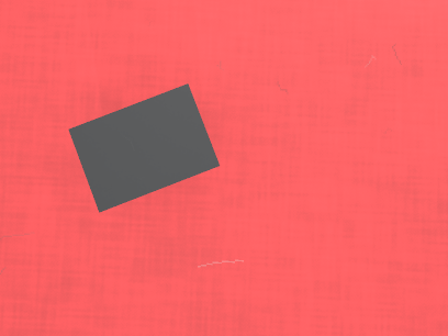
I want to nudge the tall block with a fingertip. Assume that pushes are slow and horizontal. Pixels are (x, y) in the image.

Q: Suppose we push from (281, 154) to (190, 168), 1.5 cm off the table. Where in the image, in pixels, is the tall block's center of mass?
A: (152, 147)

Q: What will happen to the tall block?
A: It slides, and turns clockwise by about 15° (seen from above).
